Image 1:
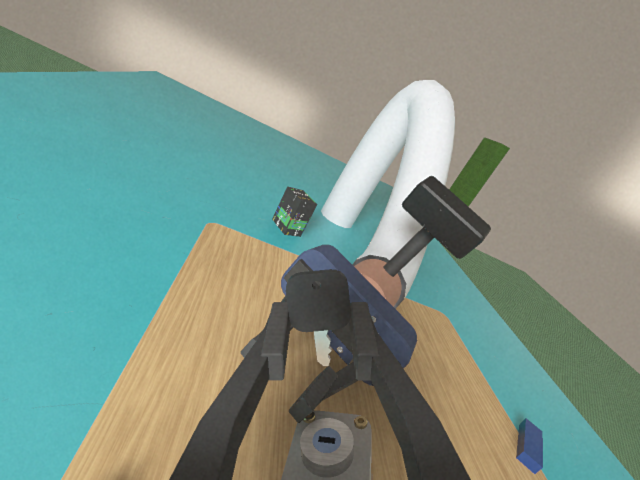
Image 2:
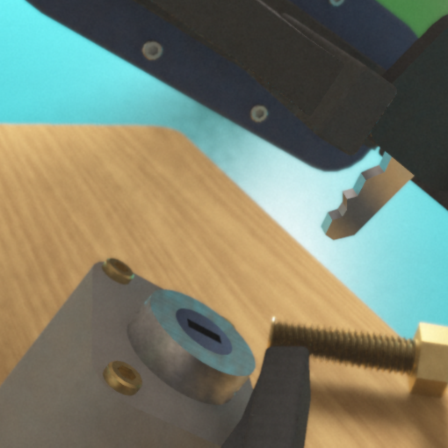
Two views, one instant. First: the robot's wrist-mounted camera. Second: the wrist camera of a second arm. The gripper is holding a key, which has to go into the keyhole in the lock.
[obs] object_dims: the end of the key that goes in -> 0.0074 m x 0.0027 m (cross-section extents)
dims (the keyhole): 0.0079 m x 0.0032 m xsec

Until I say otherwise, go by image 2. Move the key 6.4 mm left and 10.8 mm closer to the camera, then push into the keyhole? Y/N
No. That move goes the wrong way. Tilt the key's rear end 6 deg left and 2 deg farther from the camera, pivoting on its tip. Twist it 10 deg clockwise, as seen from its rear end. Shift the key 6.4 mm left and 10.8 mm farther from the camera. Then slide it straight in.
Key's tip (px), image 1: (325, 364)
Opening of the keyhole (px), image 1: (326, 440)
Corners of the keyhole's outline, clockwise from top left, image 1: (319, 436), (335, 438), (334, 444), (317, 442)
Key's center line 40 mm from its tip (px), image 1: (316, 284)
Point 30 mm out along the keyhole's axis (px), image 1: (324, 388)
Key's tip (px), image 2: (326, 233)
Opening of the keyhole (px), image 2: (204, 331)
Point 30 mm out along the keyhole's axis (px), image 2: (298, 214)
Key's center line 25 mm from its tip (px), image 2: (425, 134)
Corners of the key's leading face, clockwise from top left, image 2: (320, 226), (328, 232), (333, 240), (325, 235)
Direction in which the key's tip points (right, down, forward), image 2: [-0.70, 0.70, 0.15]
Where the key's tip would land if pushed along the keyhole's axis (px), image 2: (216, 369)
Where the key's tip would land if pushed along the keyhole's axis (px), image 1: (328, 418)
